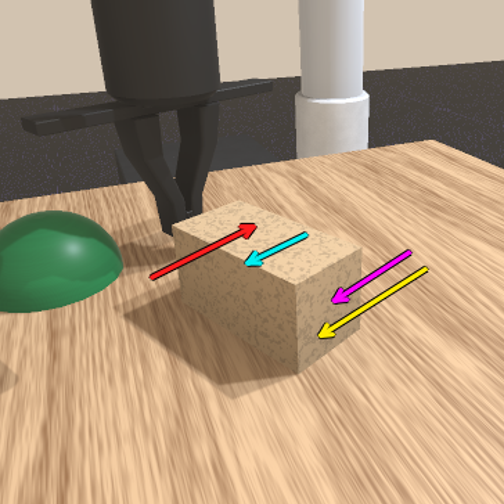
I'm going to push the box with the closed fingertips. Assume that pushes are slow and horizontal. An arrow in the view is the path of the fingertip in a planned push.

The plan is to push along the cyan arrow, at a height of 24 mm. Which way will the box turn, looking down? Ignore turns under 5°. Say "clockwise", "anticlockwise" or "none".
anticlockwise
